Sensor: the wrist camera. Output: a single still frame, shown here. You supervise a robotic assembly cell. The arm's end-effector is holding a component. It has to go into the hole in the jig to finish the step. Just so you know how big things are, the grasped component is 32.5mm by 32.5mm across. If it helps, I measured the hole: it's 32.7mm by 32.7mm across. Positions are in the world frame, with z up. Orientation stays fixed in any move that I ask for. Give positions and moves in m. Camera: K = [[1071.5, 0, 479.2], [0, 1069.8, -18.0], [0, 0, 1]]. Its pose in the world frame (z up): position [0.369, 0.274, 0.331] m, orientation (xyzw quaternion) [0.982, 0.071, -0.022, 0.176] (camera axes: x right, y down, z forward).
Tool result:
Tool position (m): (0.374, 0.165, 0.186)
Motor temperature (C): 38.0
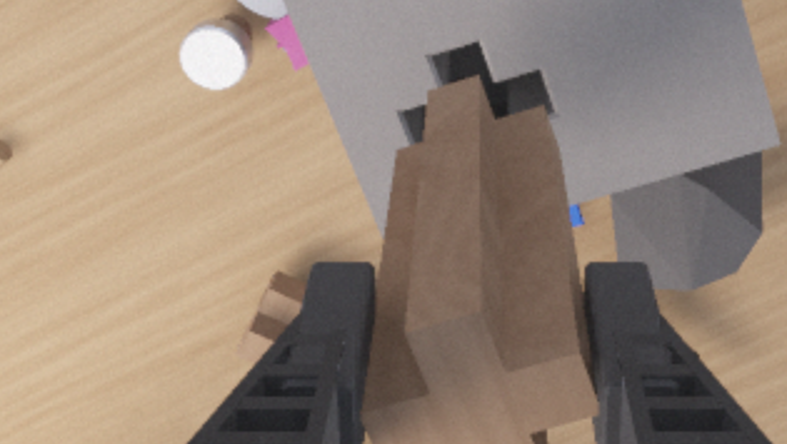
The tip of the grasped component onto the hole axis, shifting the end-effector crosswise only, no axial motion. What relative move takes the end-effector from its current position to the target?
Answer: (0.000, 0.000, 0.000)

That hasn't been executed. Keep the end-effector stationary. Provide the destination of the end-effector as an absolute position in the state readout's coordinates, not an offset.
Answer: (0.374, 0.165, 0.186)
